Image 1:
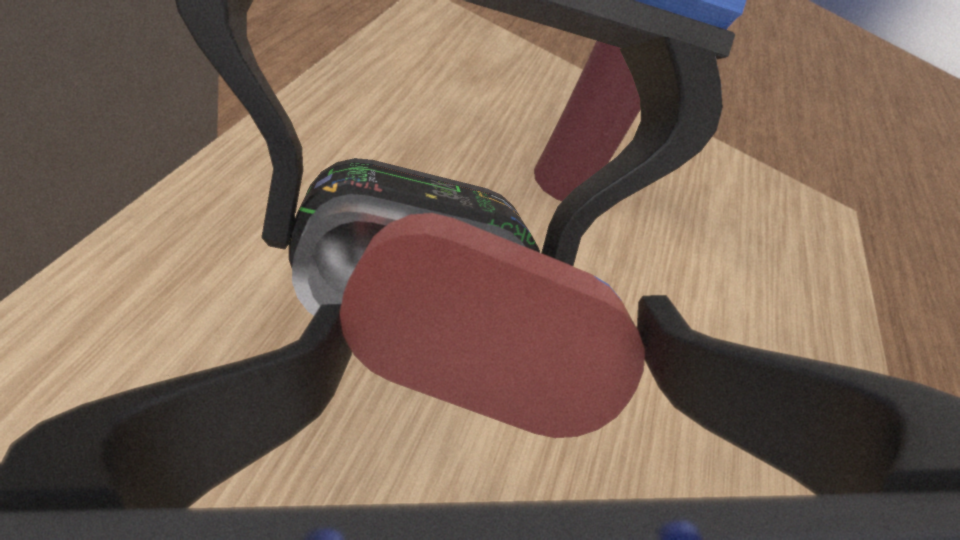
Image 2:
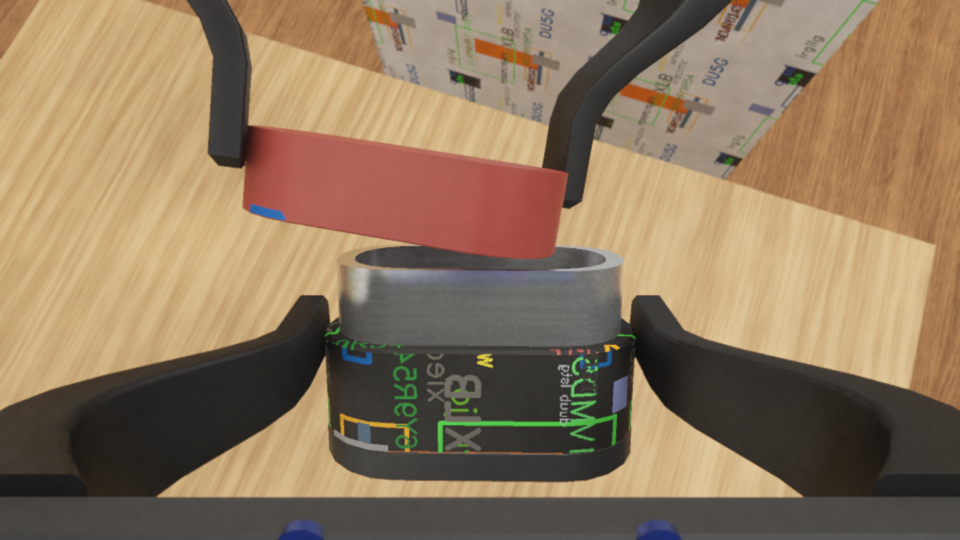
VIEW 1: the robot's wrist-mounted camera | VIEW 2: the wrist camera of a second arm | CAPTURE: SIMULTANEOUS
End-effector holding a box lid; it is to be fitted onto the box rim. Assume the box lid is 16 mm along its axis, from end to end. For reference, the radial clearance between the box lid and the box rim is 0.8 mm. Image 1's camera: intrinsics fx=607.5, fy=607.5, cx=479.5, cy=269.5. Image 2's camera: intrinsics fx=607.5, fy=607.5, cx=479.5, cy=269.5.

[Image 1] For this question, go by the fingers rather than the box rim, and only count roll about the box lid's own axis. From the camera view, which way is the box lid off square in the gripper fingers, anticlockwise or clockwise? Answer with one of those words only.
clockwise
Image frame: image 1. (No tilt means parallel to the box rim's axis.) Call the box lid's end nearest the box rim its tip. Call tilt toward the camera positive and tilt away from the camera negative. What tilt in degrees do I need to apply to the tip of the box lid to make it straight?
+4°
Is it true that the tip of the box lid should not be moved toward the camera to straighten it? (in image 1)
No
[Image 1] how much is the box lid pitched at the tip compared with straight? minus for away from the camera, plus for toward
-4°
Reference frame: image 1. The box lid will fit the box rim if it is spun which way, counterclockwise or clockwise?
counterclockwise
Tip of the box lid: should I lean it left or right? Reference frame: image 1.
Left.
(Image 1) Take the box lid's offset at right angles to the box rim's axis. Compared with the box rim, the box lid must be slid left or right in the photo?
Left
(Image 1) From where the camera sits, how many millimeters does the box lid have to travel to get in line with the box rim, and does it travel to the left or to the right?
15 mm, to the left
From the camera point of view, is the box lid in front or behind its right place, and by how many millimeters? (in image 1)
Behind, 7 mm
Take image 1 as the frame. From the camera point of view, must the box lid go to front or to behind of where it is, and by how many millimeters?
To front, 7 mm
